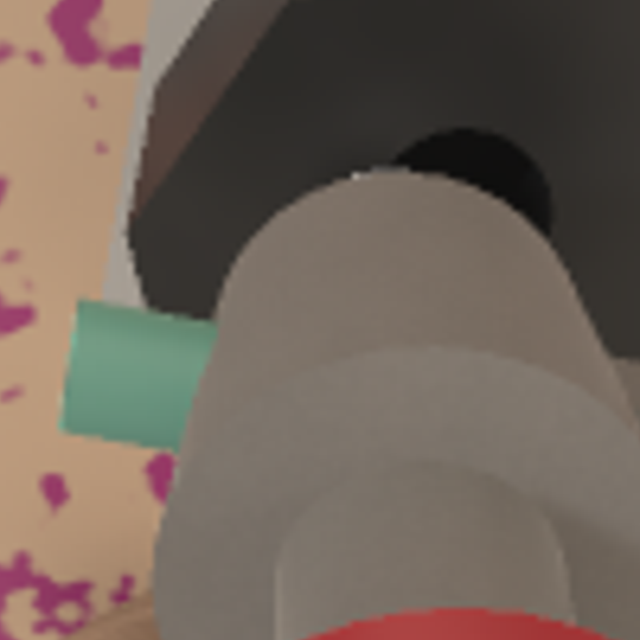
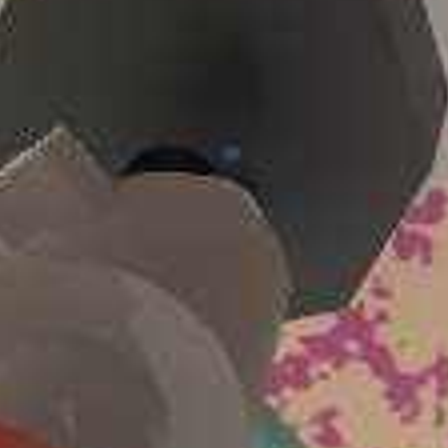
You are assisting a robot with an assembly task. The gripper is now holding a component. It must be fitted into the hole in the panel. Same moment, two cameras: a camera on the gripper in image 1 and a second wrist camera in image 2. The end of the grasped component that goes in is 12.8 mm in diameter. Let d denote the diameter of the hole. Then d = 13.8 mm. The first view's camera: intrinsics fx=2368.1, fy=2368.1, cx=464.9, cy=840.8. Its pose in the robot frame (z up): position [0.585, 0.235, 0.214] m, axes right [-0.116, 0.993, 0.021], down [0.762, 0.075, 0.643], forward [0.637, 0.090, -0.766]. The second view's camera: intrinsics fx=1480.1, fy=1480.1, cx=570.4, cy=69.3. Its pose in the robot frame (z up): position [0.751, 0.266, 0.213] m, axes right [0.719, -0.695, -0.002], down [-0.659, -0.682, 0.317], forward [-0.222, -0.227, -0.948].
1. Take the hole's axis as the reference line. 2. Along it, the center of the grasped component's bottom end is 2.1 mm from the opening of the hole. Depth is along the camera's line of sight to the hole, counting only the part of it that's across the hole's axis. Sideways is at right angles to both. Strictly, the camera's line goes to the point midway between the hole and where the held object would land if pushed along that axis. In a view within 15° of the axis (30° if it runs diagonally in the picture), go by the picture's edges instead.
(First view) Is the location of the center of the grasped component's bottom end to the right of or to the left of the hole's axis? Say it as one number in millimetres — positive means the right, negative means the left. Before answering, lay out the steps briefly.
Tip at (387, 244), hole at (463, 214)
Gap along the axis ≈ 2.1 mm
Pushed straight in, it lands at (387, 232)
Its miss has a component of 76.1 px to the left
Scale that way ≈ 12.95 px/mm
Offset = 76.1 / 12.95 = 5.9 mm
So: -5.9
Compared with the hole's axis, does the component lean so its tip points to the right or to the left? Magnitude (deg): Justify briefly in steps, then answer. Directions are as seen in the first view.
Tip at (387, 244)
50 mm back along its center line: (422, 612)
If it were straight, that would be at (383, 616)
The difference has a component of 39.1 px to the right
At about 16.52 px/mm, that's 39.1 / 16.52 = 2.4 mm
Its back end leans asin(2.4 / 50) = 3° that way, so its tip points to the left
So: 3° left
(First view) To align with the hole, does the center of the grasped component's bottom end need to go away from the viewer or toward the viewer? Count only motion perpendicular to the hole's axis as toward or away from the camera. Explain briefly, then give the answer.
The first view: tip at (387, 244), hole at (463, 214)
The second view: tip at (214, 222), hole at (172, 196)
Let g be the gap along the axis, d the offset away from the first view's camera, and s the offset to the right in the first view
s ≈ -5.9 mm
In the first view it looks 2.0 mm out along the axis: 0.43 g + 0.9 d + 0.03 s = 2.0
In the second view it looks 0.2 mm out along the axis: 0.46 g - 0.88 d - 0.07 s = 0.2
Solving: g = 2.2 mm, d = 1.4 mm
So: toward
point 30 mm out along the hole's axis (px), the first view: (472, 410)
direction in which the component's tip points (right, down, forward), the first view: [-0.07, -0.64, 0.77]
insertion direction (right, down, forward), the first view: [-0.02, -0.64, 0.77]
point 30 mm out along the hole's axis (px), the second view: (100, 309)
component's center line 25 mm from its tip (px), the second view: (151, 313)
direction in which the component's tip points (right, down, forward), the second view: [0.04, -0.29, 0.96]
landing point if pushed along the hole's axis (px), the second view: (218, 215)
